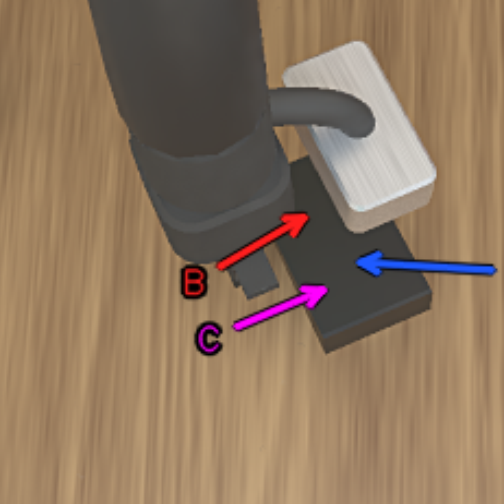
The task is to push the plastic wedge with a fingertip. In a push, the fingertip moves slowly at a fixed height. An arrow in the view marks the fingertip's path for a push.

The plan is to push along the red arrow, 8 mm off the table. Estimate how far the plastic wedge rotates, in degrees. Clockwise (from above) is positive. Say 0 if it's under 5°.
21
